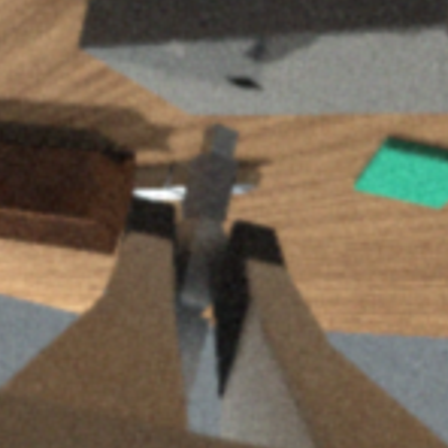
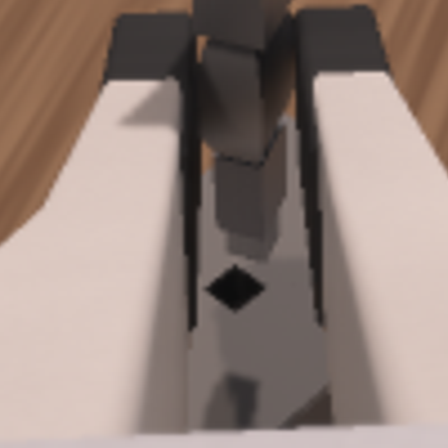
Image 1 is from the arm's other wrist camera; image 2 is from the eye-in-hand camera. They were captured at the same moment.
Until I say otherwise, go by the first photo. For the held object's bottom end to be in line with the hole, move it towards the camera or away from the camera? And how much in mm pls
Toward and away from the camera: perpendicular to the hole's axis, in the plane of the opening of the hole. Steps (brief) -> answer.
The first photo: tip at [222, 128], hole at [244, 83]
The second photo: tip at [253, 244], hole at [235, 288]
Let g be the gap along the axis, d the offset away from the first photo's camera, and s the offset to the right in the first photo
s ≈ -2.1 mm
In the first photo it looks 8.6 mm out along the axis: 0.95 g + 0.31 d = 8.6
In the second photo it looks 4.8 mm out along the axis: 0.65 g + 0.76 d - 0.06 s = 4.8
Solving: g = 9.8 mm, d = -2.2 mm
=> Away, 2.2 mm
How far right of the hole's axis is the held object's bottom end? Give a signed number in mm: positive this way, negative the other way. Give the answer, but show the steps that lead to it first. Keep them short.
Tip at [222, 128], hole at [244, 83]
Gap along the axis ≈ 9.7 mm
Pushed straight in, it lands at [233, 76]
Its miss has a component of 11.9 px left
Scale that way ≈ 5.54 px/mm
Offset = 11.9 / 5.54 = 2.1 mm
=> -2.1
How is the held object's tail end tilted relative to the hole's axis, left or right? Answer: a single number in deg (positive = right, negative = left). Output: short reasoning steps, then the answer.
Tip at [222, 128]
30 mm back along its center line: [186, 291]
If it were straight, that would be at [186, 291]
The difference has a component of 0.0 px left
At about 5.65 px/mm, that's 0.0 / 5.65 = 0.0 mm
Its tail end leans asin(0.0 / 30) = 0° that way
=> 0
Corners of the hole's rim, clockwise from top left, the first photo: [226, 78], [247, 77], [262, 87], [241, 88]
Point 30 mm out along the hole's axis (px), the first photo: [209, 243]
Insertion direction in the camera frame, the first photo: [0.21, -0.98, 0.06]
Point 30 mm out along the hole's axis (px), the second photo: [225, 101]
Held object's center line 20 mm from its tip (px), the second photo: [248, 115]
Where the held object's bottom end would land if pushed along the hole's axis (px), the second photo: [255, 300]
